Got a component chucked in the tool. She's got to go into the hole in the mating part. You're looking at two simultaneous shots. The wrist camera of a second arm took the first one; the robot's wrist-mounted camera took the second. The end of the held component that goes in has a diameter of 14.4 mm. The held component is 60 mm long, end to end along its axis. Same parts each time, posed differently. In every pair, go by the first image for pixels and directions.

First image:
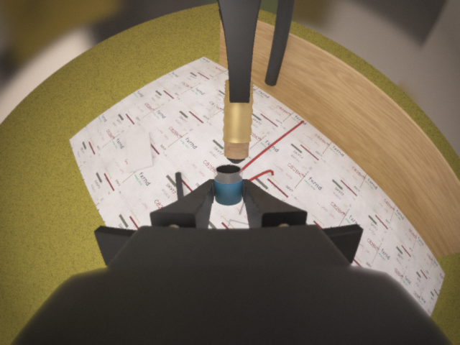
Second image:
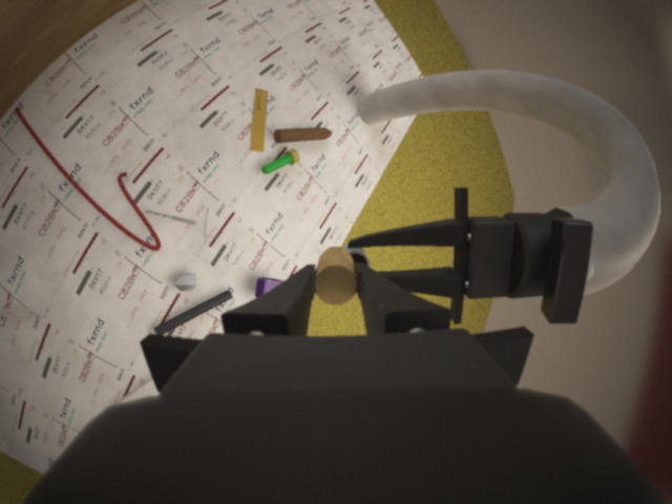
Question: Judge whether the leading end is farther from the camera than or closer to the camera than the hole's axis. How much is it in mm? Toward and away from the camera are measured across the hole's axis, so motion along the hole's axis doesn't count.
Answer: Farther, 13 mm
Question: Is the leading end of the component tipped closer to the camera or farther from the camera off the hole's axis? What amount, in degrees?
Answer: Closer, 0.1°
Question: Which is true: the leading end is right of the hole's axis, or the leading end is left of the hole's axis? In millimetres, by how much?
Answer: Right, 5 mm
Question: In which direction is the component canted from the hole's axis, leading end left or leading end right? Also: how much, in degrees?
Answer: Left, 2.1°
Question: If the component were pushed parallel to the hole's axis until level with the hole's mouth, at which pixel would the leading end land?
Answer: (235, 162)

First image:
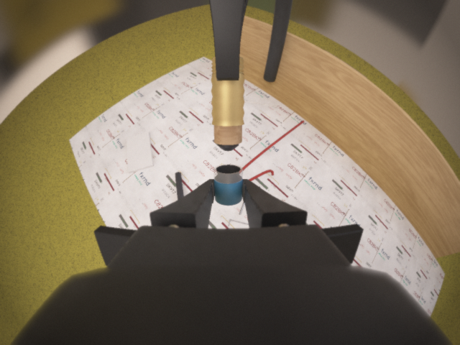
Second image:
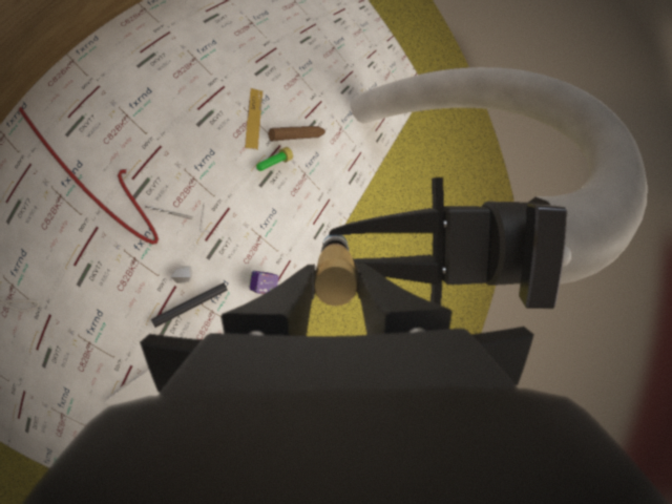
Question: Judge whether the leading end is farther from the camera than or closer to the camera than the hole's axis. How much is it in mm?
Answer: 0 mm
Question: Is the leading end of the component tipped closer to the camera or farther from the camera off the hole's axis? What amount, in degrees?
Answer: 0.0°
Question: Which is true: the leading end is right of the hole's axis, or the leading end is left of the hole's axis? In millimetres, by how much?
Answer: 0 mm
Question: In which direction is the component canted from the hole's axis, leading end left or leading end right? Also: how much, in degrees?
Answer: 0.0°
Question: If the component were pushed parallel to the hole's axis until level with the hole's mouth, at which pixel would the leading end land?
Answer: (228, 168)

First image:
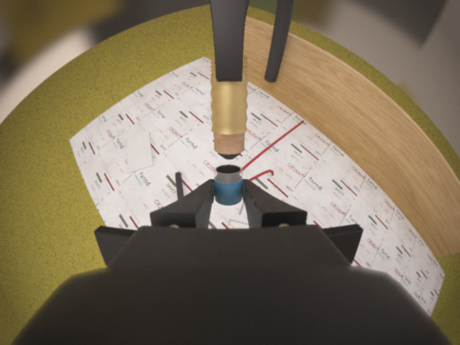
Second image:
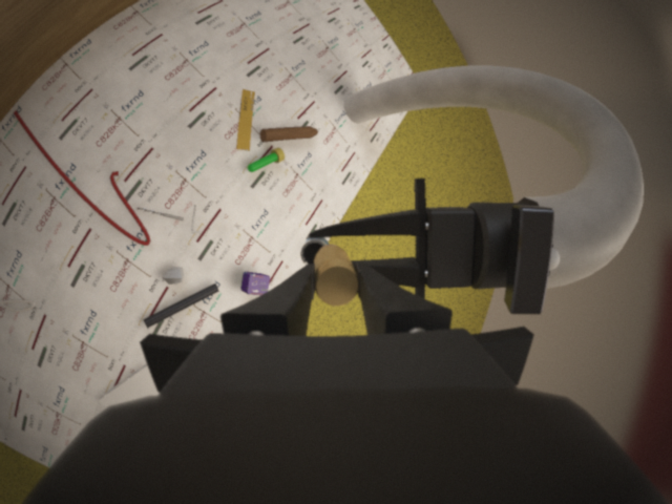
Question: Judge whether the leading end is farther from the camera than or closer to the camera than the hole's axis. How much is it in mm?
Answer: Closer, 11 mm
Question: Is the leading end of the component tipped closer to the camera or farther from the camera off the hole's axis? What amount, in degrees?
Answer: Farther, 3.8°
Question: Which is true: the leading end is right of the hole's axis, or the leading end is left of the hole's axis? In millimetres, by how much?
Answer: Right, 1 mm
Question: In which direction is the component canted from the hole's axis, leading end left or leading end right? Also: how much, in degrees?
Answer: 0.0°
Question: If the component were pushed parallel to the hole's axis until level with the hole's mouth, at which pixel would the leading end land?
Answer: (229, 175)

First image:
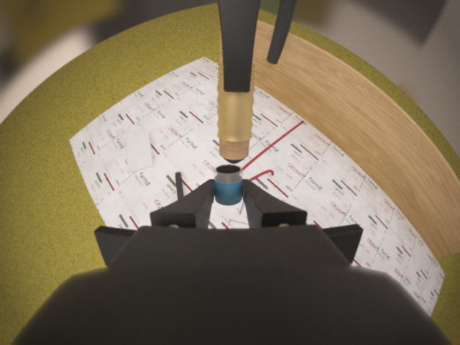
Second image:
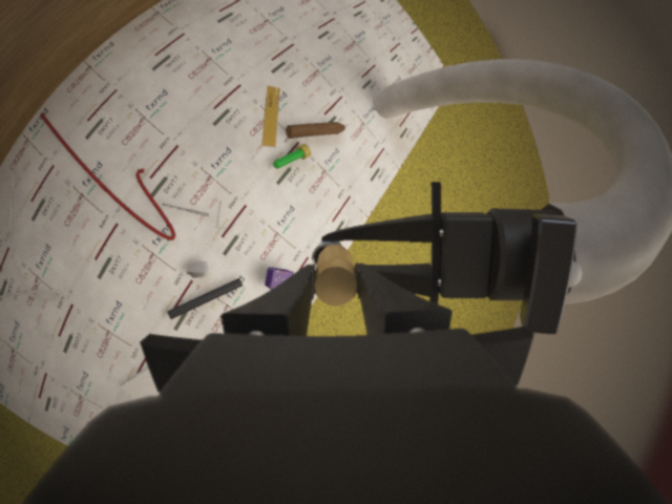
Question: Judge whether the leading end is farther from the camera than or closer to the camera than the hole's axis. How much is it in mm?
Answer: Closer, 8 mm
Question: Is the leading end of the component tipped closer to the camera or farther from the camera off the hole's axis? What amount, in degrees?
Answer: Farther, 7.4°
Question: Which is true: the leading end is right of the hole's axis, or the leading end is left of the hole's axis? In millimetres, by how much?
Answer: Right, 4 mm
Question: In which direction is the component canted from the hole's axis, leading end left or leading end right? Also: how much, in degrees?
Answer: Left, 1.2°
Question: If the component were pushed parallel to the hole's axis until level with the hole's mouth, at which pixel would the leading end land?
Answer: (233, 173)
